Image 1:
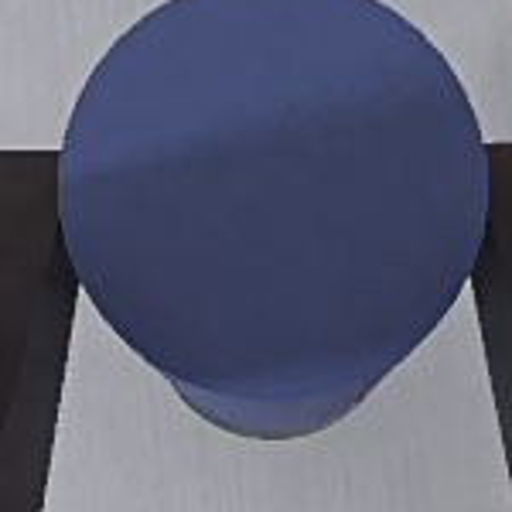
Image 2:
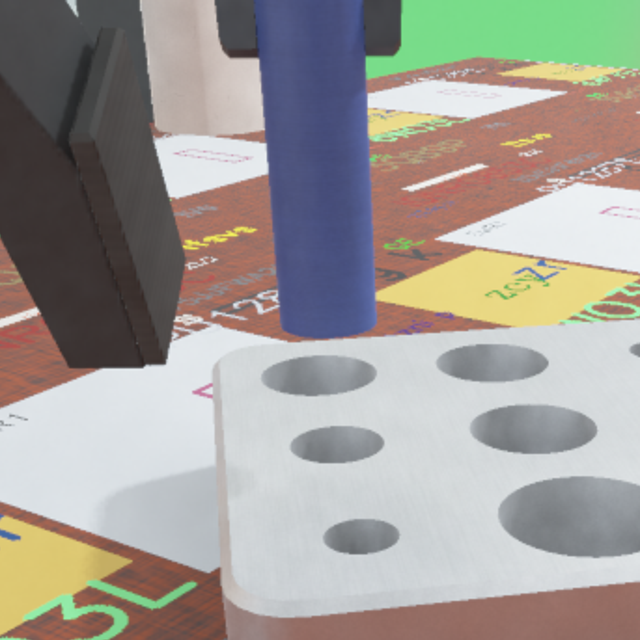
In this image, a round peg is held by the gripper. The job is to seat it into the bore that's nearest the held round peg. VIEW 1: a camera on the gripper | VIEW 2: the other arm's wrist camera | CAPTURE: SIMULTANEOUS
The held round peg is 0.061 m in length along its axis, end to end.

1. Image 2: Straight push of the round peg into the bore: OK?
Yes. It's lined up and straight, so push it straight in.
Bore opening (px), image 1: x=272, y=318
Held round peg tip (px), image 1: x=275, y=294
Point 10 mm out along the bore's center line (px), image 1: x=272, y=309
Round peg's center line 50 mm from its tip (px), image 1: x=273, y=212
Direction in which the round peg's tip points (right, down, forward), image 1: [0.00, 0.12, 0.99]
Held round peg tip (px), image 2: x=328, y=322
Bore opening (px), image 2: x=337, y=444
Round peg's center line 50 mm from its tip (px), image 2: x=311, y=37
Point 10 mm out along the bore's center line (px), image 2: x=334, y=396
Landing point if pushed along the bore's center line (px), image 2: x=336, y=444
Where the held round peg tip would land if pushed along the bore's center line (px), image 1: x=275, y=318
